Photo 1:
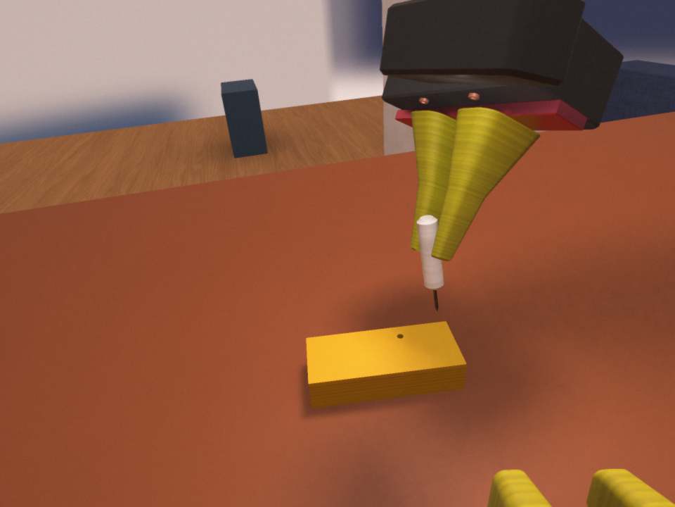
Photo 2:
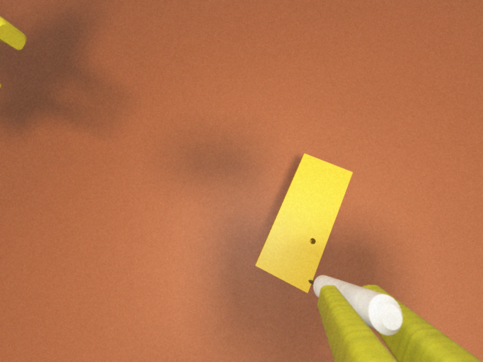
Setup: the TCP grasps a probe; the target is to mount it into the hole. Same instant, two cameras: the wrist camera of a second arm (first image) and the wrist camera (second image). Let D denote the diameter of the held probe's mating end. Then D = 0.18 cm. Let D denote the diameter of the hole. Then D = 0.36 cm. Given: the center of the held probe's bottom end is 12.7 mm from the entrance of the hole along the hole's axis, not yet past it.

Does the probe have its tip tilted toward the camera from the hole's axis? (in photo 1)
Yes
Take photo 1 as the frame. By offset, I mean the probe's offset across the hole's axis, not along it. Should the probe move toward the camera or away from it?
toward
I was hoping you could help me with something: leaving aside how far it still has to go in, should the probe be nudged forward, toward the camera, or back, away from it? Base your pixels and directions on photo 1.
forward
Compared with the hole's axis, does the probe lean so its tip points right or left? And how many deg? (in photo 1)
8.2° right
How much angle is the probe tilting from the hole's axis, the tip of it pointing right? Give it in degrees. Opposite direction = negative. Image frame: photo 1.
8.2
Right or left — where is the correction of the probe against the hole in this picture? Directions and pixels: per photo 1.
Left
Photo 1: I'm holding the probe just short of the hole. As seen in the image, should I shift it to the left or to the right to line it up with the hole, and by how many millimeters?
To the left, 19.8 mm
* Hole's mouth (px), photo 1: (400, 336)
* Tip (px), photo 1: (437, 311)
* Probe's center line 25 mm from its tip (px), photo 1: (432, 271)
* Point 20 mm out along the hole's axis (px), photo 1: (400, 308)
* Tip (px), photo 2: (308, 280)
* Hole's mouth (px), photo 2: (312, 241)
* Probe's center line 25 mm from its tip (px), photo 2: (333, 291)
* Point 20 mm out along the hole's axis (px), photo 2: (322, 241)
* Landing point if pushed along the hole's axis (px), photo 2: (303, 276)
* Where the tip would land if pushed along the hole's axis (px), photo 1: (436, 328)
